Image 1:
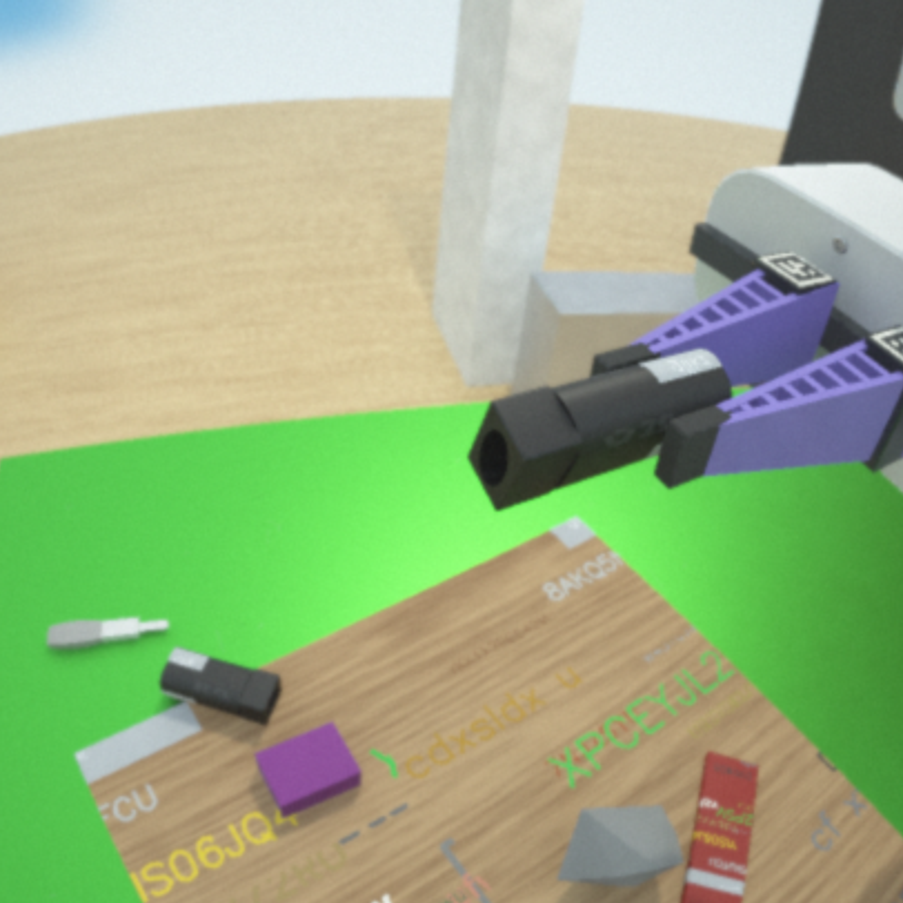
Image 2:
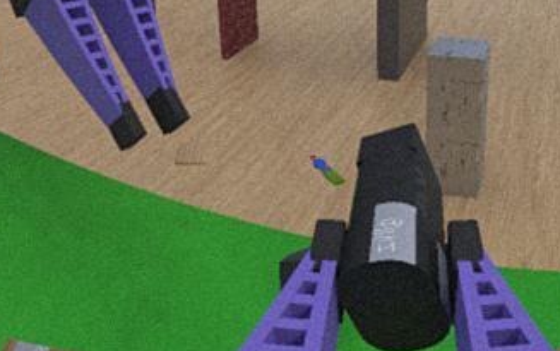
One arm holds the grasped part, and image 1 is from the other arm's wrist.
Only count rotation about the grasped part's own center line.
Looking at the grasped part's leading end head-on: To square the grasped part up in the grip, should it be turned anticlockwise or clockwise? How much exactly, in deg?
19.8° anticlockwise
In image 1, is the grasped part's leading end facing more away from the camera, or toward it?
toward
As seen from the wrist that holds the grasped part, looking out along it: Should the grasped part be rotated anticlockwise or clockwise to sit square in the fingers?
clockwise
